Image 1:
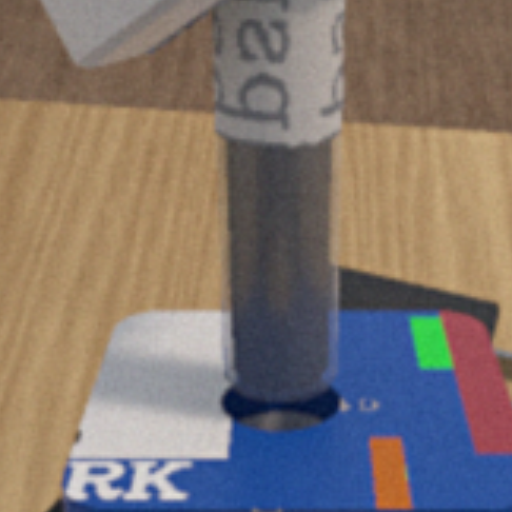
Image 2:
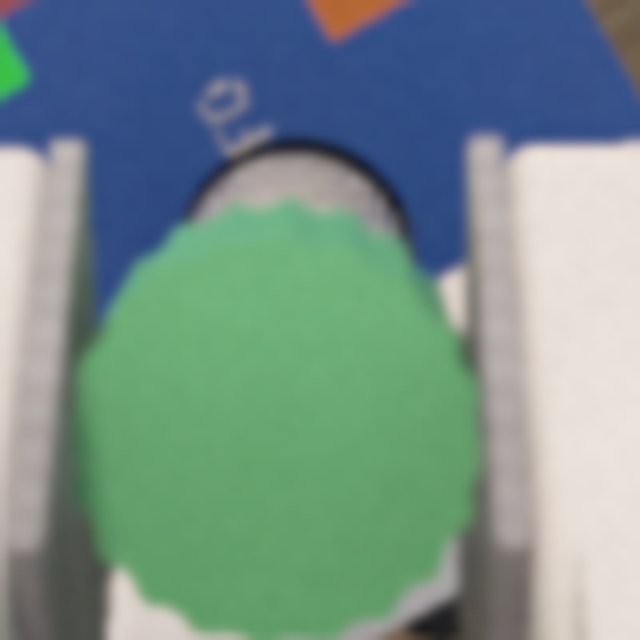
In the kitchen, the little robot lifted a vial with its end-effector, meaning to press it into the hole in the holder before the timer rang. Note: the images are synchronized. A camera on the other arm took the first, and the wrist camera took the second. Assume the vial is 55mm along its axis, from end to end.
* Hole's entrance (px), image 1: (280, 400)
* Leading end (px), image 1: (280, 377)
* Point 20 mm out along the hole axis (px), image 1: (279, 226)
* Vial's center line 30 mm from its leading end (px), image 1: (278, 99)
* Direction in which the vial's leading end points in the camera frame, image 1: [0.00, 0.89, 0.45]
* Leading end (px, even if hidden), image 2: (294, 263)
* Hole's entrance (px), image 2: (296, 256)
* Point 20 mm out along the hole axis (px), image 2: (291, 304)
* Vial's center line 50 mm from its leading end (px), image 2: (277, 418)
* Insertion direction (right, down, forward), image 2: [0.02, -0.09, 1.00]
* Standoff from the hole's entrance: 3 mm
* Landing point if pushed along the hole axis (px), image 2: (294, 257)
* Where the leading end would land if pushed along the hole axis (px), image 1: (280, 400)

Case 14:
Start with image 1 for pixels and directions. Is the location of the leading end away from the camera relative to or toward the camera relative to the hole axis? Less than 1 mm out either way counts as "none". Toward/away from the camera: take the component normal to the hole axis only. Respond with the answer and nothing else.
none
